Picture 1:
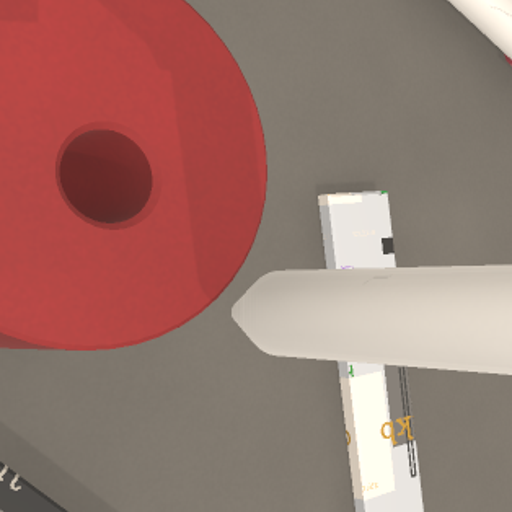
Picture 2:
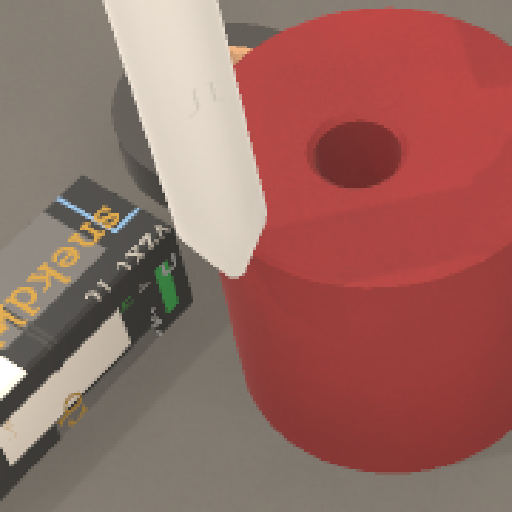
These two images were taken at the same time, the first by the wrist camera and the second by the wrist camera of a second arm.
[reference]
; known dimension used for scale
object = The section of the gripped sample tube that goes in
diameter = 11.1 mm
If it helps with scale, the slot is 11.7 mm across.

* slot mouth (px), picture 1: [110, 175]
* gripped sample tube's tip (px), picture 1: [240, 312]
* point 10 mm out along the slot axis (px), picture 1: [148, 166]
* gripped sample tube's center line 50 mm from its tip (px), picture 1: [501, 319]
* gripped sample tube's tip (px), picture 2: [235, 268]
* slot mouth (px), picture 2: [357, 149]
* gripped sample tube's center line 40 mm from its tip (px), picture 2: [168, 27]
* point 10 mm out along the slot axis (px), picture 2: [351, 94]
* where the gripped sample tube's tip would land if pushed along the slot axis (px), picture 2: [235, 269]
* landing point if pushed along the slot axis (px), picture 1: [239, 312]

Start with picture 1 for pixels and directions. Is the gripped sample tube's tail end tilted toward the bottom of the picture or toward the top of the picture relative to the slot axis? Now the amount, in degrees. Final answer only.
down, 2°

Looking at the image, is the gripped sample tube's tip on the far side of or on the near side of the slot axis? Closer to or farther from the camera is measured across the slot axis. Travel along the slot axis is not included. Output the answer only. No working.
far side

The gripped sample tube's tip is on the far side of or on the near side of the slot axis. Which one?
far side

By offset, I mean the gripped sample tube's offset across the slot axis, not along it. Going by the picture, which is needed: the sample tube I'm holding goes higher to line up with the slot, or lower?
higher

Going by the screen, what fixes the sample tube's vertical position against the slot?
Bring it higher
